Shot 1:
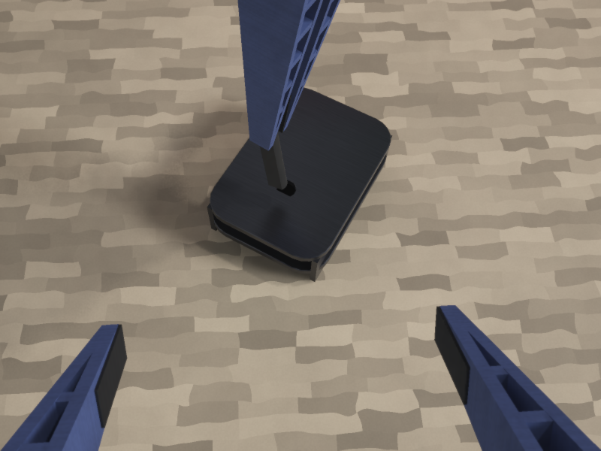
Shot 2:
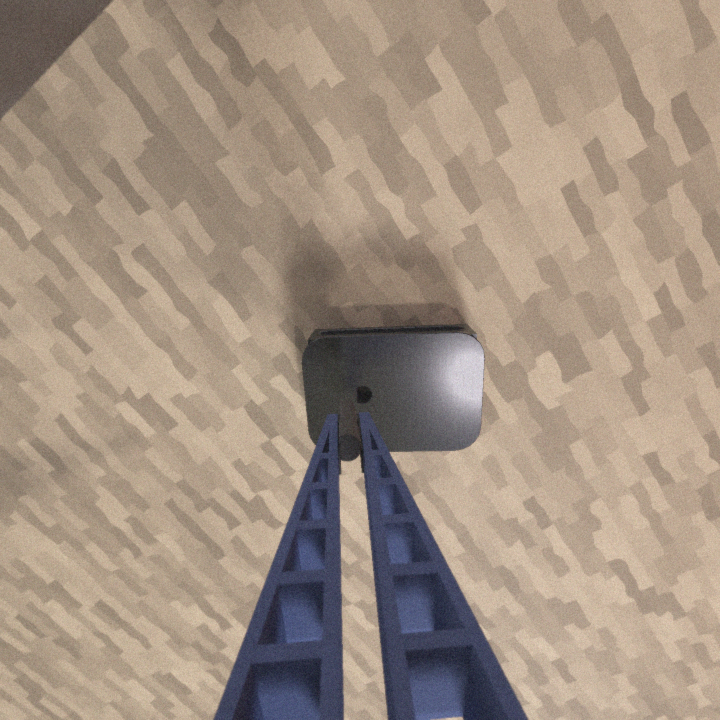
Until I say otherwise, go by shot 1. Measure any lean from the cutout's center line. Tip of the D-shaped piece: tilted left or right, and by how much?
Right by 8°
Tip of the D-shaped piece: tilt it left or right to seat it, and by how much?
Left by 8°
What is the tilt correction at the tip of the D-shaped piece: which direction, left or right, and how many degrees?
Left, 8°
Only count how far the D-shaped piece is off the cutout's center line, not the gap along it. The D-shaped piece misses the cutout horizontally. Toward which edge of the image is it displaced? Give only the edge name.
left
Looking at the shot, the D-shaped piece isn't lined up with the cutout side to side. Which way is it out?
Left
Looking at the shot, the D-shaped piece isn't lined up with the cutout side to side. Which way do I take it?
Right
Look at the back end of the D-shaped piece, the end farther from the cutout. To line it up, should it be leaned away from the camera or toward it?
Toward it
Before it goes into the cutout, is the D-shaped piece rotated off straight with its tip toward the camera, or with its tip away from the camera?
It's rotated with its tip toward the camera.
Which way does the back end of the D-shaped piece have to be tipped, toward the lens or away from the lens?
Toward the lens
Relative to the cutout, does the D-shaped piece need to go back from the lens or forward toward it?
Back from the lens, 6.6 mm.
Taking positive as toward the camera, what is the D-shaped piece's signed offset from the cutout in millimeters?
+6.6 mm
